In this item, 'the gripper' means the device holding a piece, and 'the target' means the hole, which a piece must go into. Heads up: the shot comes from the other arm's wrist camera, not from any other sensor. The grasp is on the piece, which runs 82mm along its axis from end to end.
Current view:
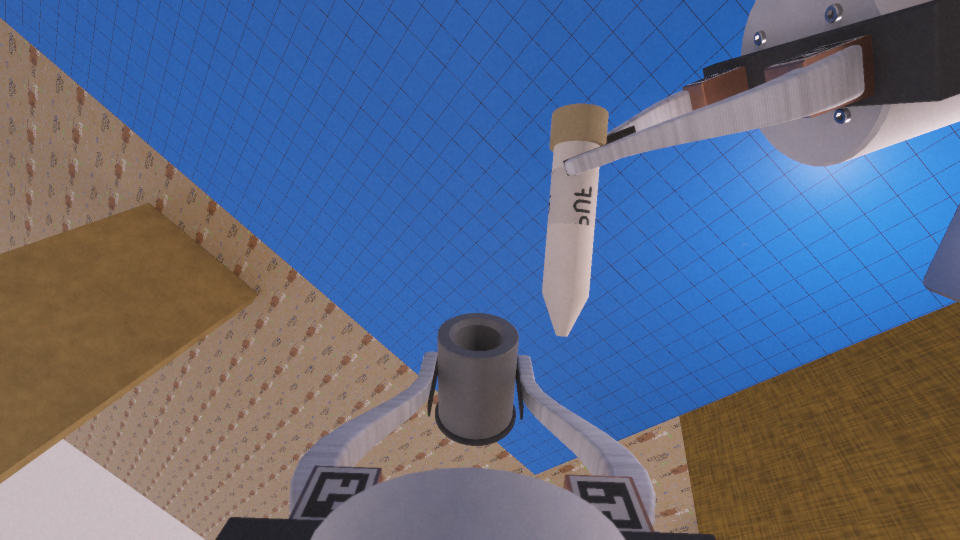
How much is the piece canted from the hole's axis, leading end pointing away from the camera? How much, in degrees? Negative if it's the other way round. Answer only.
-25.4

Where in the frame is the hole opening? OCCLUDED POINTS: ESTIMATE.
(478,333)

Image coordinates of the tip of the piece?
(561,335)

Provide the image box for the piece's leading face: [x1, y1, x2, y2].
[555, 334, 567, 336]

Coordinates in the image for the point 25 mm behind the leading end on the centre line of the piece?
(567,268)

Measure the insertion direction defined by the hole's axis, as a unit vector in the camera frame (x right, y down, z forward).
[-0.03, 0.91, 0.42]

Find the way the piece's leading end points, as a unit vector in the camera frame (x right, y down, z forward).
[-0.08, 1.00, -0.01]

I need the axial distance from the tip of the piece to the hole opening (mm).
1 mm

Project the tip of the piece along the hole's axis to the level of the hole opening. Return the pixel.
(561,337)

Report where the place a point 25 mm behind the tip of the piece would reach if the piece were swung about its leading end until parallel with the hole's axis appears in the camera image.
(570,274)

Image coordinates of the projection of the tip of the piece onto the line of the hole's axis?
(478,331)
